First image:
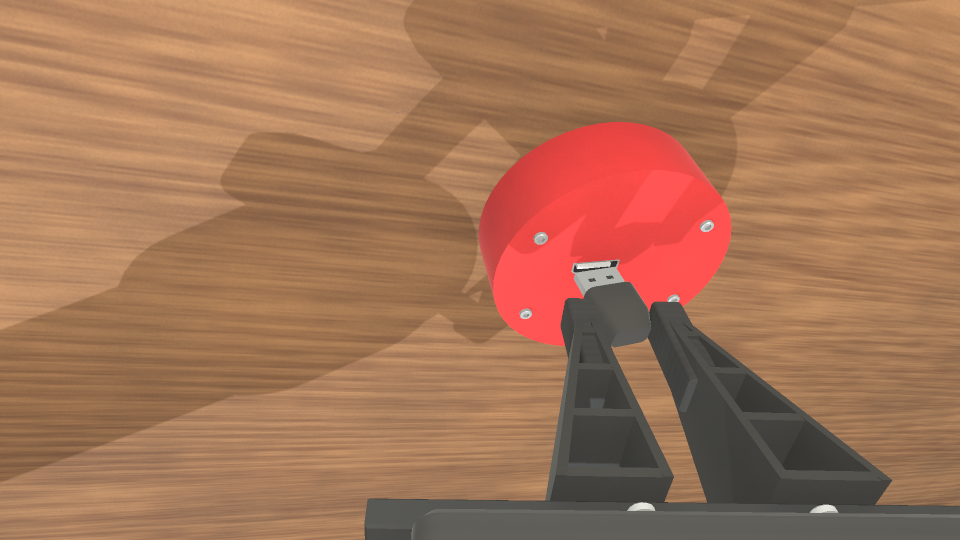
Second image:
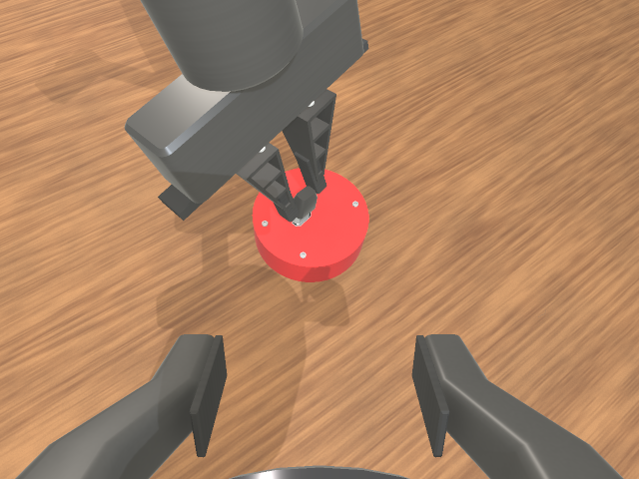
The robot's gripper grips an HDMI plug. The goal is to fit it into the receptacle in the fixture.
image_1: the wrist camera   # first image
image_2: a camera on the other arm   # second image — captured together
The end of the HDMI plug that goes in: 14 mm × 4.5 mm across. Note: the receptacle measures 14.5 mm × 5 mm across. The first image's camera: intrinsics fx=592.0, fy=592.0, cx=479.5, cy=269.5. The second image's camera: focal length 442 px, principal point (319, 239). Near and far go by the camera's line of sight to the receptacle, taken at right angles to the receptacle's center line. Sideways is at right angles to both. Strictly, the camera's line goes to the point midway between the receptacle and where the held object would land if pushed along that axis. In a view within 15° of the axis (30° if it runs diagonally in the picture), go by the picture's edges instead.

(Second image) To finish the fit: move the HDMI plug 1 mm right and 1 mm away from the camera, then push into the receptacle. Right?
Not yet. Swing the HDMI plug's rear end 4° left and 5° towards the camera, pivoting on its leading end. Then make that move, and guide it straight in.
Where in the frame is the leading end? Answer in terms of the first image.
(593, 274)
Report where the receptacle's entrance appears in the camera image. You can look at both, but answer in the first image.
(594, 268)
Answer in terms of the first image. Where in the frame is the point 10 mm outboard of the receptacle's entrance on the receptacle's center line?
(605, 290)
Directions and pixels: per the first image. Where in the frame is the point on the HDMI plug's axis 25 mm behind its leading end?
(629, 334)
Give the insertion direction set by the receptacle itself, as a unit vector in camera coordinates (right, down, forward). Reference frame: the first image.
[-0.19, -0.71, 0.68]
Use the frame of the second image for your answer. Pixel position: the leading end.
(301, 217)
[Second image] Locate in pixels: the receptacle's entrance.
(302, 218)
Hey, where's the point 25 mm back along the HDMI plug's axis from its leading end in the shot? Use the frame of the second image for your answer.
(305, 194)
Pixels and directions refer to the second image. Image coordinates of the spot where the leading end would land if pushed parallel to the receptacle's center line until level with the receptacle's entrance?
(301, 219)
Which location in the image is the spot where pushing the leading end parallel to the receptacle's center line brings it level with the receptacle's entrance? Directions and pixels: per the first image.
(591, 268)
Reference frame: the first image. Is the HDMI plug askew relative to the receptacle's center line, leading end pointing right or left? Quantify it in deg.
Left, 6°
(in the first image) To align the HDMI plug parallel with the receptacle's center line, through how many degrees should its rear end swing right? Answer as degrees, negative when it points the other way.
-6
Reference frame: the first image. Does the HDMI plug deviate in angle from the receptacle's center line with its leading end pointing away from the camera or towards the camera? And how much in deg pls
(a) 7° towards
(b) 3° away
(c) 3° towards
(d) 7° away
c
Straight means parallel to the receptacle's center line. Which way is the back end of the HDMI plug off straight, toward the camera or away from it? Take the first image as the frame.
Away from the camera, by 3°.
